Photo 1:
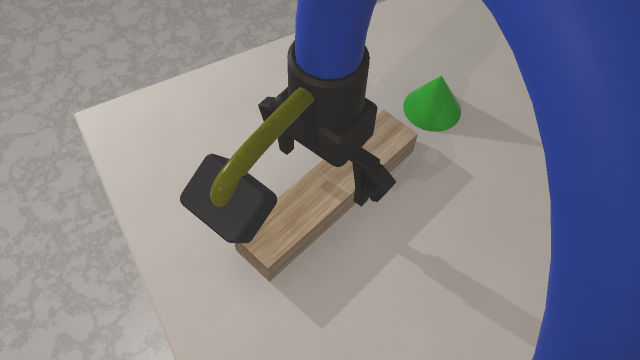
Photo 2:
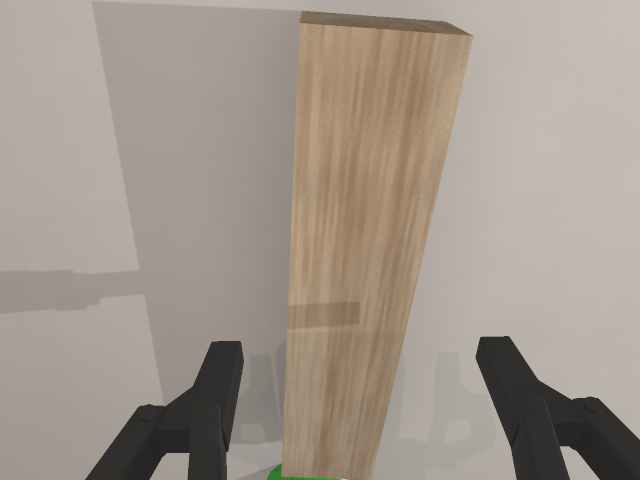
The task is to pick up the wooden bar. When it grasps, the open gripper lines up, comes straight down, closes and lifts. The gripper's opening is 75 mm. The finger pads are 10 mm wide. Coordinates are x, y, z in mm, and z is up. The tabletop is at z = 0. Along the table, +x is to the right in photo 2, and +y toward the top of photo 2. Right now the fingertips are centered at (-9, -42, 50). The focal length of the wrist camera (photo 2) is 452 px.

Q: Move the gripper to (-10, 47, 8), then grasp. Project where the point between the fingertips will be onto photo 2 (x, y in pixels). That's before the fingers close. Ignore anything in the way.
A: (356, 28)

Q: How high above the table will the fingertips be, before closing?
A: 8 mm

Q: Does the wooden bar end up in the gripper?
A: Yes

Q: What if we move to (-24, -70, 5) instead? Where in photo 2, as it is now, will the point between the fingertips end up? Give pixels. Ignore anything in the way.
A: (313, 321)

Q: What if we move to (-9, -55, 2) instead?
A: (349, 289)

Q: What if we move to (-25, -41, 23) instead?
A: (310, 295)
